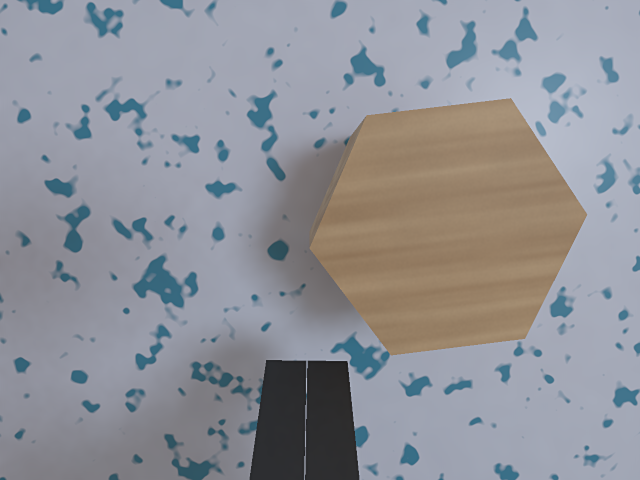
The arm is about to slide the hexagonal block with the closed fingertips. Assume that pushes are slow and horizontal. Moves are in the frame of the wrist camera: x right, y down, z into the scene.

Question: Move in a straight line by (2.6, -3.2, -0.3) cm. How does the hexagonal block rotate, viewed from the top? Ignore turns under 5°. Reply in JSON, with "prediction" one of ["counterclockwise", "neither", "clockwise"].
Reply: {"prediction": "neither"}

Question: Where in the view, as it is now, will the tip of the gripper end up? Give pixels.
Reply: (412, 262)

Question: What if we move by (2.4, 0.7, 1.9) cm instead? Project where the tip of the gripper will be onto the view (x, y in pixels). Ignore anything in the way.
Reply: (388, 386)

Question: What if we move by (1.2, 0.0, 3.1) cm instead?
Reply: (346, 353)

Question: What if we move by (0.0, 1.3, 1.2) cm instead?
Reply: (307, 419)

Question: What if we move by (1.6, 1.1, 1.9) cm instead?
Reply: (360, 398)
